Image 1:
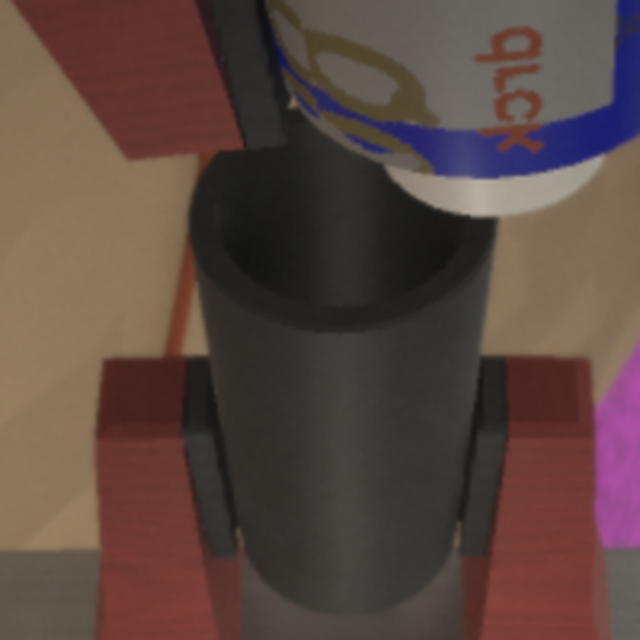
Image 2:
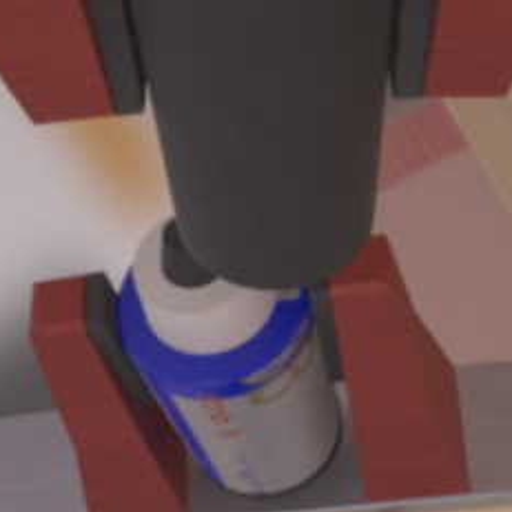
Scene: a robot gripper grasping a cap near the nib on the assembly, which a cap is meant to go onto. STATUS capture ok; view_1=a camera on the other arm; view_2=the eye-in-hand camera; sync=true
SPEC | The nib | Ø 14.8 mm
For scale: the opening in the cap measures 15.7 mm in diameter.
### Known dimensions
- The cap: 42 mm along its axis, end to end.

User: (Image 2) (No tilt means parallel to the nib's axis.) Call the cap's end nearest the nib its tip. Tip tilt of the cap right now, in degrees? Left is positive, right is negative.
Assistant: +7°

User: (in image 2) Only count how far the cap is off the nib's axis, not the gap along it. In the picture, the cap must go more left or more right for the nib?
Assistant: More left

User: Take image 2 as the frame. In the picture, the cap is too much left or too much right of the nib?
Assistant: Too much right

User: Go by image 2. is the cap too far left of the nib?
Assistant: no
